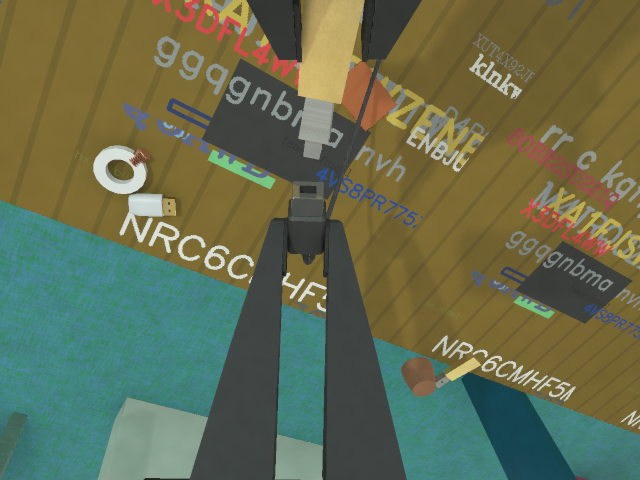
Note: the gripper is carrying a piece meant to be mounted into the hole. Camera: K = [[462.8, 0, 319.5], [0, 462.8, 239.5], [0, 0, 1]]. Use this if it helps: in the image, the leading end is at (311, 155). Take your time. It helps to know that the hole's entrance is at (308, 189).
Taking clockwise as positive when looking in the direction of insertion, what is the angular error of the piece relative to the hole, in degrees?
9°

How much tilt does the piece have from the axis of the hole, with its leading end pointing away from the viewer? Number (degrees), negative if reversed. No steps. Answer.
0

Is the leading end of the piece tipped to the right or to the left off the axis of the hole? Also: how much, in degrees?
5 deg left

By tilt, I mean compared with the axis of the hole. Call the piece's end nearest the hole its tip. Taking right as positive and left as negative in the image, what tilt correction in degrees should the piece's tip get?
5°

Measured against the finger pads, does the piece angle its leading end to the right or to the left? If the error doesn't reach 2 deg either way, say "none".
Left

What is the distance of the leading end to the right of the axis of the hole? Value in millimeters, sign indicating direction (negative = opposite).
0.8

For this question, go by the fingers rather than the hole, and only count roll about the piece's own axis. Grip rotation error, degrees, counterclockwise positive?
-9°

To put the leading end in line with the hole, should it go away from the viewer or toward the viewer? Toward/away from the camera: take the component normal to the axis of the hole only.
Toward

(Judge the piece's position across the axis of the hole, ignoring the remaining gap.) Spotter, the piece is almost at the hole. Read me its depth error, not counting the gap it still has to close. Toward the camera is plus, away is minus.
-2.2 mm

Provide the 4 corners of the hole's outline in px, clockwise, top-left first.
(299, 185), (316, 185), (316, 193), (299, 193)

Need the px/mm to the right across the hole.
2.6

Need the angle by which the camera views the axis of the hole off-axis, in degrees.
49

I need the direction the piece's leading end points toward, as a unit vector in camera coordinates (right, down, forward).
[-0.13, 0.67, 0.73]

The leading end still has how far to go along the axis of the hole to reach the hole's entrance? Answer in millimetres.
14.3 mm

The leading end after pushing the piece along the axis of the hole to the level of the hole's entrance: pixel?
(310, 185)
